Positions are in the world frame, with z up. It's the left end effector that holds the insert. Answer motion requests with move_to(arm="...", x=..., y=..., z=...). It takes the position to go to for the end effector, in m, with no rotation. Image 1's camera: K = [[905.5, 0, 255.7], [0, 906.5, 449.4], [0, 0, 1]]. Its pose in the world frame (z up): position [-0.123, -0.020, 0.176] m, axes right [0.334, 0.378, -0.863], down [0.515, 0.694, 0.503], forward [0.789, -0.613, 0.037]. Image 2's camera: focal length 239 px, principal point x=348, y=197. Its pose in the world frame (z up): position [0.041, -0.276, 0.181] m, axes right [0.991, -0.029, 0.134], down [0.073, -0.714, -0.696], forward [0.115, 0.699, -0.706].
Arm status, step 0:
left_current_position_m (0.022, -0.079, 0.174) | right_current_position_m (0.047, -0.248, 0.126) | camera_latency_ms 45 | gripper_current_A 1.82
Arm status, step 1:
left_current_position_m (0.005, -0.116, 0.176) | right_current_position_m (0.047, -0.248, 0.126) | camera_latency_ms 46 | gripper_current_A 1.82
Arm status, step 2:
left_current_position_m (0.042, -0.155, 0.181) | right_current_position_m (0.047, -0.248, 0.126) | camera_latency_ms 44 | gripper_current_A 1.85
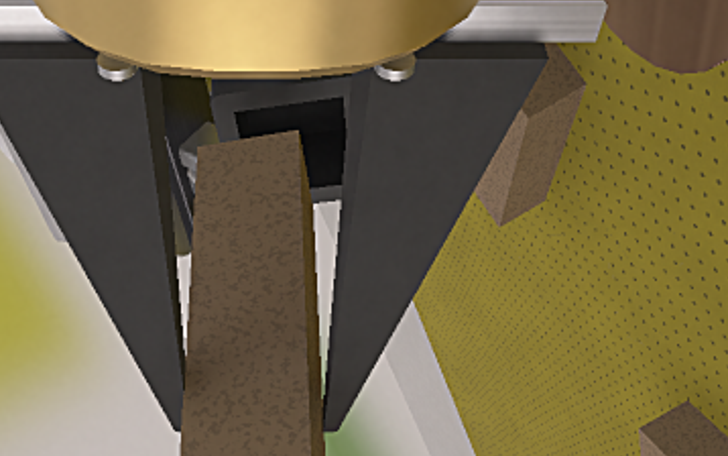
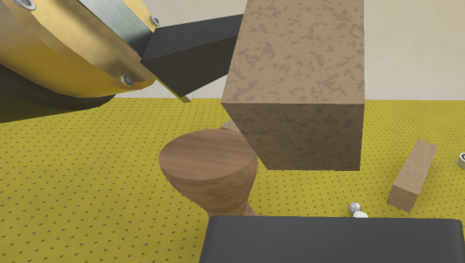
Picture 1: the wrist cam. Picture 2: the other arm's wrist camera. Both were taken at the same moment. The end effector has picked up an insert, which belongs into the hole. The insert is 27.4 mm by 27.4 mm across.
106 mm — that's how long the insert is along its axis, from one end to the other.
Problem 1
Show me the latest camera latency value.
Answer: 44 ms
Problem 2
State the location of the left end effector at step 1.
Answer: (0.005, -0.116, 0.176)
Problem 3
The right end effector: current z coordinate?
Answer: 0.126
